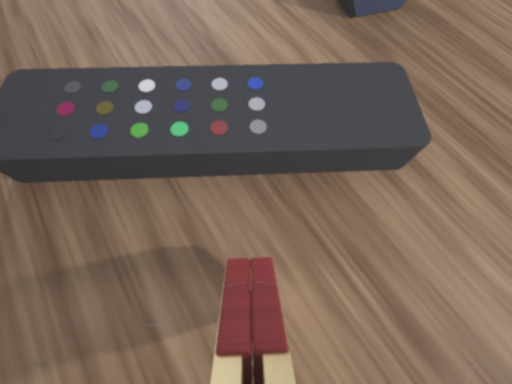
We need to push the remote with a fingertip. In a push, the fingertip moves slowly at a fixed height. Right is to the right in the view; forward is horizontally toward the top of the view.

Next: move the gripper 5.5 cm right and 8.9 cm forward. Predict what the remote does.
It slides, and turns counterclockwise by about 25° (seen from above).

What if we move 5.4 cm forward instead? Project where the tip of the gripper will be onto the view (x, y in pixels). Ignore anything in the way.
(251, 154)
